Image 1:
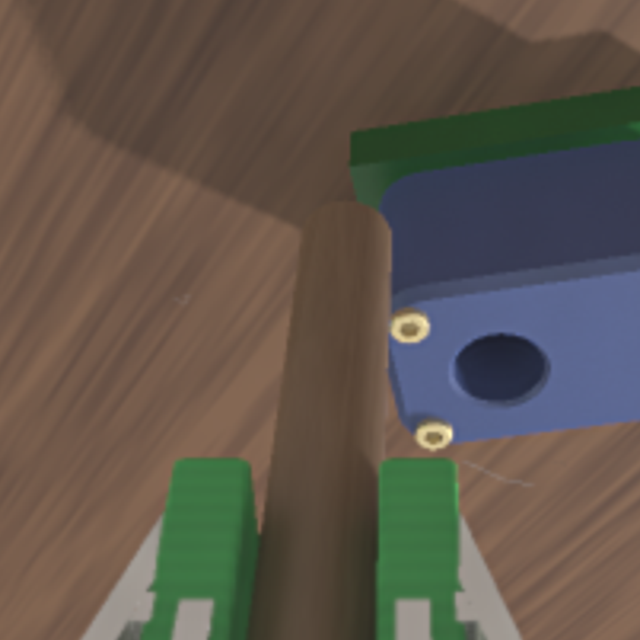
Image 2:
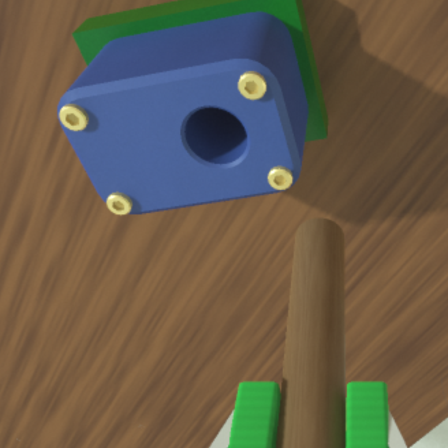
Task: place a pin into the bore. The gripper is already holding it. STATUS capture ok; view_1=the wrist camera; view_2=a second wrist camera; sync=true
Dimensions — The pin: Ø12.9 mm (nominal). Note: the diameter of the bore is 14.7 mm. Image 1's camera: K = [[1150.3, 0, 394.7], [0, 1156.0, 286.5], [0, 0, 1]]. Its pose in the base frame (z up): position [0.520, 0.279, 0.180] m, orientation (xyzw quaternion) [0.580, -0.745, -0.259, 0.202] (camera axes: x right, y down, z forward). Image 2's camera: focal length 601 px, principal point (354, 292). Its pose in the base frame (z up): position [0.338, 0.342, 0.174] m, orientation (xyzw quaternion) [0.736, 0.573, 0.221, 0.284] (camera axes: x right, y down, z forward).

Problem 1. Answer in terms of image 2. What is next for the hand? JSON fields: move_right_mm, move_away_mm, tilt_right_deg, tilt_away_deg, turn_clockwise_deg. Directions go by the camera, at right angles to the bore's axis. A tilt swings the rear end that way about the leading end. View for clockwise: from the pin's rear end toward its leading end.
{"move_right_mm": -29.6, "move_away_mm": -20.9, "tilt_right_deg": -1, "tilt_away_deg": 0, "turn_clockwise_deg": 0}
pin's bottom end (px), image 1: (346, 238)
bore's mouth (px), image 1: (499, 371)
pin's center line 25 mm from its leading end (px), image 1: (336, 355)
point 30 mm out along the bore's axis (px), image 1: (514, 519)
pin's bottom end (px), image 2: (320, 238)
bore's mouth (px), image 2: (215, 138)
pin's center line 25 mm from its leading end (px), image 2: (317, 302)
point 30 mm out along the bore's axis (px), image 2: (189, 211)
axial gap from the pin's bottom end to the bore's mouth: 2 mm
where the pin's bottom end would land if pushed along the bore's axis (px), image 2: (320, 233)
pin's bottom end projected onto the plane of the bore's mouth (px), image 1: (347, 229)
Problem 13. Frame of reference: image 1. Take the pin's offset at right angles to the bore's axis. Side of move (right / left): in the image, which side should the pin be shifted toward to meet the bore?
Right
